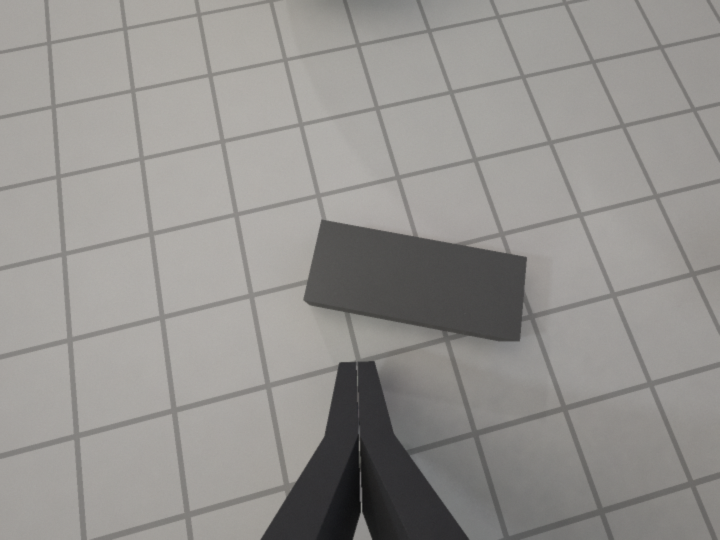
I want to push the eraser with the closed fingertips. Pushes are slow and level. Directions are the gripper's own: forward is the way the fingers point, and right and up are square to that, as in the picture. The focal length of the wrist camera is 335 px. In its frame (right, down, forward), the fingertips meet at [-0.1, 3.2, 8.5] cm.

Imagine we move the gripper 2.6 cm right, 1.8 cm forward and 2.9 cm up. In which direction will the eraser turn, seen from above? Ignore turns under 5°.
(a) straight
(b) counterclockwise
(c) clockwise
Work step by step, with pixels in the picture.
The push goes from [357, 395] to [448, 263].
In the picture, it goes mostly up.
The center of mass is at [413, 282].
The push's line passes right of the center of mass.
Pushing up, right of the center of mass, turns it counterclockwise.
Answer: b
